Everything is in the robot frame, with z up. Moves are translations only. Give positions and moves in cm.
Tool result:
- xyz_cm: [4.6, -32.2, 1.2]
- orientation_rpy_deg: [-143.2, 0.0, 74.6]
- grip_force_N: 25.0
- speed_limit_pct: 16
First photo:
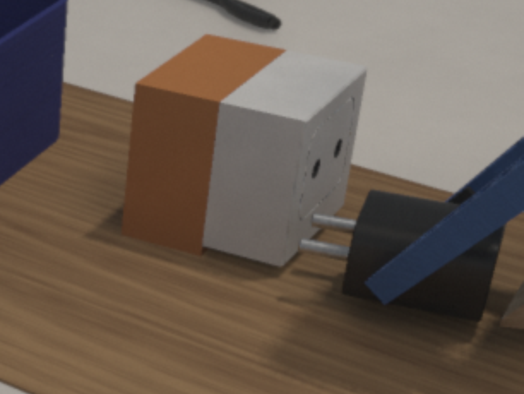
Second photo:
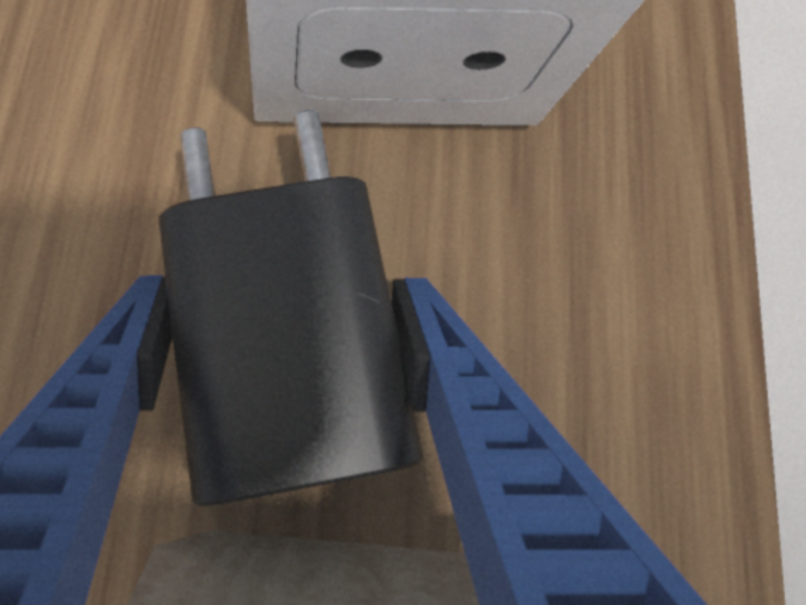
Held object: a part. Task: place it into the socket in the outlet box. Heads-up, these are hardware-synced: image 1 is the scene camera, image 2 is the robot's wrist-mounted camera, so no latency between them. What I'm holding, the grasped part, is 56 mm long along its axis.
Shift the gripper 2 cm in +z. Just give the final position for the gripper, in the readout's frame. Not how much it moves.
[4.6, -32.2, 3.2]
